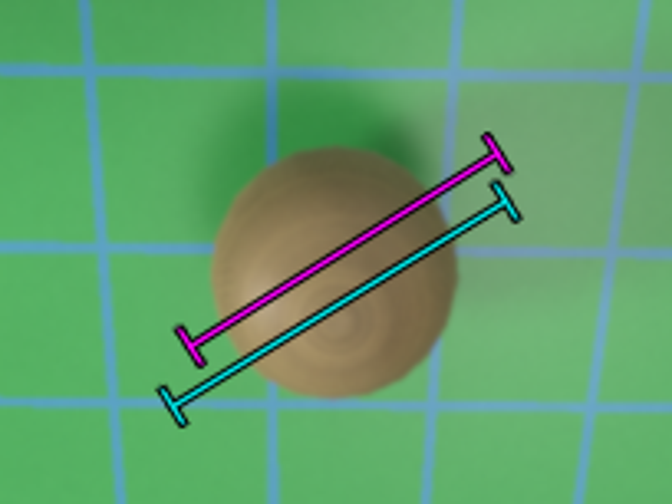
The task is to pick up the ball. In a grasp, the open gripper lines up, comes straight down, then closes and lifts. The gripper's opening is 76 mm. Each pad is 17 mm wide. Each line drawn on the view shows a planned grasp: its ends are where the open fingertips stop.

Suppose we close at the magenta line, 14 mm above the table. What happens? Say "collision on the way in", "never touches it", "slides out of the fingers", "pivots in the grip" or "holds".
holds
